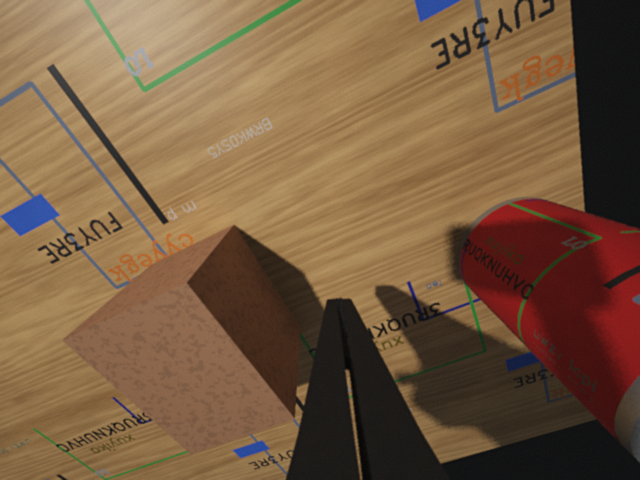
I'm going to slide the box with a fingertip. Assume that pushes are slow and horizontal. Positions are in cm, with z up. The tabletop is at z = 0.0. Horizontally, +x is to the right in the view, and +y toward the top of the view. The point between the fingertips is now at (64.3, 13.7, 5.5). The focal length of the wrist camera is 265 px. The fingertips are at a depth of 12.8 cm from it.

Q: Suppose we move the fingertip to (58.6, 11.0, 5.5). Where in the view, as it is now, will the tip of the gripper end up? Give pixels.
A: (228, 349)

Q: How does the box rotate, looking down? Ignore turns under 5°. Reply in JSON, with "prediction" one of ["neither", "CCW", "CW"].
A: {"prediction": "neither"}

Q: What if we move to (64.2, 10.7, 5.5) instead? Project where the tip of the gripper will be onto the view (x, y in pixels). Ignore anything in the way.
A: (336, 350)

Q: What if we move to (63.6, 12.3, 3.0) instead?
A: (322, 298)
